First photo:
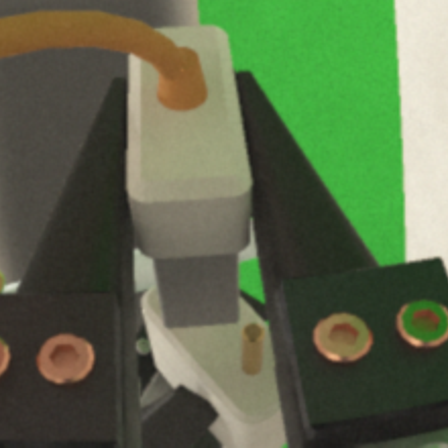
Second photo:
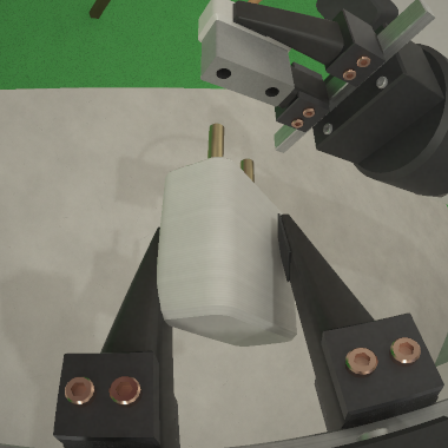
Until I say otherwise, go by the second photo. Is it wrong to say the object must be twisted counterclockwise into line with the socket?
No
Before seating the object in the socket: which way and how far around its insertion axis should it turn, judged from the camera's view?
counterclockwise 32°
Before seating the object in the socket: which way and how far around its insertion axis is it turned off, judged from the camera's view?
clockwise 32°
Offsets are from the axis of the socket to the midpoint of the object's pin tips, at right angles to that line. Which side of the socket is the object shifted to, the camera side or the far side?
The far side, 1.1 mm.
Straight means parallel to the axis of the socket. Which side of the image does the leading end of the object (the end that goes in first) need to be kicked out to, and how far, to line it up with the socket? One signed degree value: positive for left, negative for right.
3°
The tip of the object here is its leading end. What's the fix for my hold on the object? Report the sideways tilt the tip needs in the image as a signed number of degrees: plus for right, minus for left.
-3°
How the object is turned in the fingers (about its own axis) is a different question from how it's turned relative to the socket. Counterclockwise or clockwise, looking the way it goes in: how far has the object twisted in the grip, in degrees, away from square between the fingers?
counterclockwise, 27 degrees
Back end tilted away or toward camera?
toward
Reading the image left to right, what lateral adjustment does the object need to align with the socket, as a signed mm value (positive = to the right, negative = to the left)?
+6.3 mm
